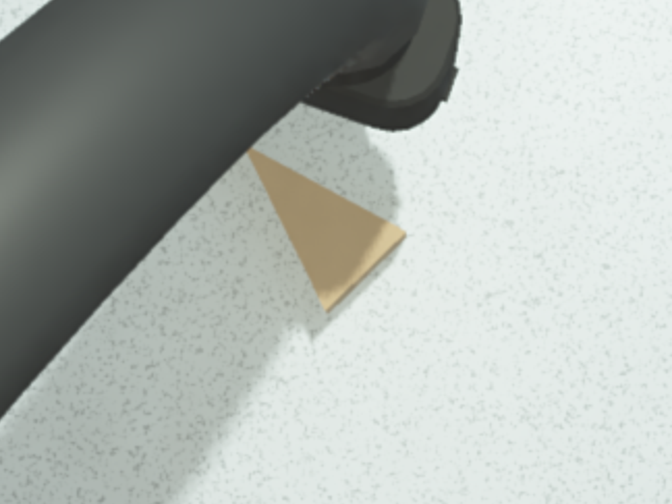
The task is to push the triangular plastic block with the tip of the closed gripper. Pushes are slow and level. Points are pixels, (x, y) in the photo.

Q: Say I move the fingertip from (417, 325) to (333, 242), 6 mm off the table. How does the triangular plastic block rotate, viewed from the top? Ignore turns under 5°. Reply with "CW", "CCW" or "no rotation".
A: no rotation
